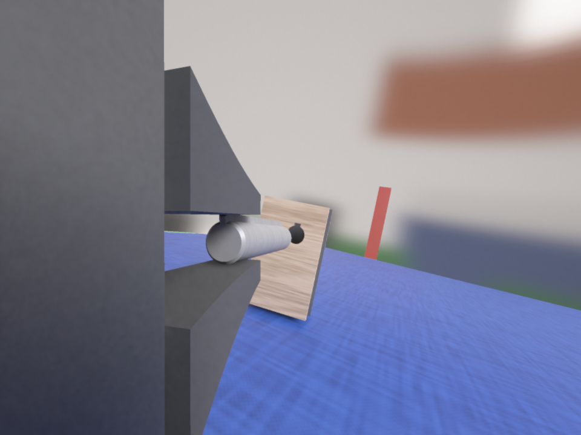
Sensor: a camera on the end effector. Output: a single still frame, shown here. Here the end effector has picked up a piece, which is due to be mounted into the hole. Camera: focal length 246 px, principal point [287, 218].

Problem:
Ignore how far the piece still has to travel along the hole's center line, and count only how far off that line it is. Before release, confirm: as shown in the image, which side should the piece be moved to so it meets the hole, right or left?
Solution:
Left
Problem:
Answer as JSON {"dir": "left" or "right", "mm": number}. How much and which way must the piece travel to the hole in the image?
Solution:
{"dir": "left", "mm": 4.0}
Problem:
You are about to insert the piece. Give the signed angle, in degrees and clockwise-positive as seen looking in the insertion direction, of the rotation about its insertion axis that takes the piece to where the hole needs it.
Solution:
+16°
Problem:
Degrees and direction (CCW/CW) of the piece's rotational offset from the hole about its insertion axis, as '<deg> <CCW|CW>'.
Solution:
16 CCW
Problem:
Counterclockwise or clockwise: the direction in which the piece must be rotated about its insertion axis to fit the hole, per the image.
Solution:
clockwise
